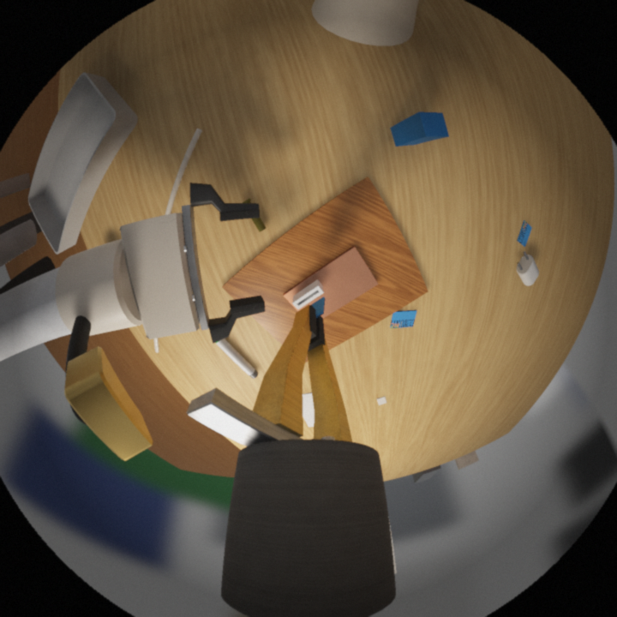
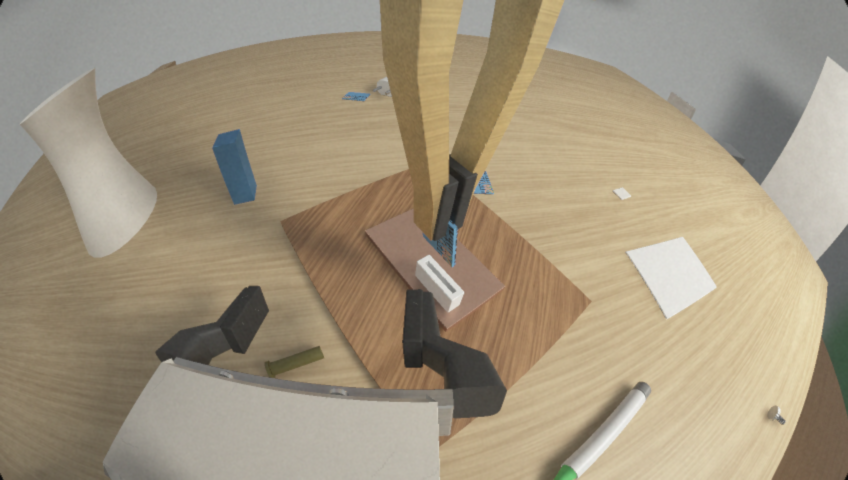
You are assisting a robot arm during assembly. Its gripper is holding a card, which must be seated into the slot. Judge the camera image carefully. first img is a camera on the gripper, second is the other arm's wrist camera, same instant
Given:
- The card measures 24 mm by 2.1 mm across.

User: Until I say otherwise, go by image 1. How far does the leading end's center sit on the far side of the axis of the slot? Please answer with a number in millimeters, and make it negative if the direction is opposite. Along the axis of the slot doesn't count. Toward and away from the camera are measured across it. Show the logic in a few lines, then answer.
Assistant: Image 1: leading end at (313, 304), slot at (307, 298)
Image 2: leading end at (438, 250), slot at (440, 276)
Let g be the gap along the axis, d the offset away from image 1's camera, and s the offset to the right in image 1
s ≈ 4.6 mm
In image 1 it looks 5.8 mm out along the axis: 0.49 g + 0.87 d - 0.02 s = 5.8
In image 2 it looks -3.8 mm across the axis (right is positive): 0.96 d - 0.28 s = -3.8
Solving: g = 16.7 mm, d = -2.6 mm
Final answer: -2.6
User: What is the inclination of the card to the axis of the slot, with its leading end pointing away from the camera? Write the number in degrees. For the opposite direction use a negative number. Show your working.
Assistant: If it were straight, the card would be seen about 31° from end-on
It's seen about 23° from end-on
Its back end leans 31 - 23 = 8° closer to the camera, so its leading end points farther from the camera
Final answer: 8
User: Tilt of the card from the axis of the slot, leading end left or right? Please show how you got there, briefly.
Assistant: Leading end at (313, 304)
10 mm back along its center line: (312, 309)
If it were straight, that would be at (313, 310)
The difference has a component of 1.3 px left
At about 1.2 px/mm, that's 1.3 / 1.2 = 1.1 mm
Its back end leans asin(1.1 / 10) = 6° that way, so its leading end points right
Final answer: right
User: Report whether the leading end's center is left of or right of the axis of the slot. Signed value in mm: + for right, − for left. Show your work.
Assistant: Leading end at (313, 304), slot at (307, 298)
Gap along the axis ≈ 16.8 mm
Pushed straight in, it lands at (312, 295)
Its miss has a component of 4.8 px right
Scale that way ≈ 1.06 px/mm
Offset = 4.8 / 1.06 = 4.5 mm
Final answer: 4.5
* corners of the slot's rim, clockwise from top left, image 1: (296, 303), (317, 290), (319, 292), (298, 305)
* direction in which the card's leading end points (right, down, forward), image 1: [0.09, -0.42, 0.90]
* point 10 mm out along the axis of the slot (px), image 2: (442, 265)
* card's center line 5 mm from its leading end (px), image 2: (438, 245)
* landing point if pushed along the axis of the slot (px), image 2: (434, 269)
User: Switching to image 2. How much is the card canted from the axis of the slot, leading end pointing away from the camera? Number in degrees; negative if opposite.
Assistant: 8
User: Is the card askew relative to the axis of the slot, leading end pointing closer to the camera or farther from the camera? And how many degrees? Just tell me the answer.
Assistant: 8° farther
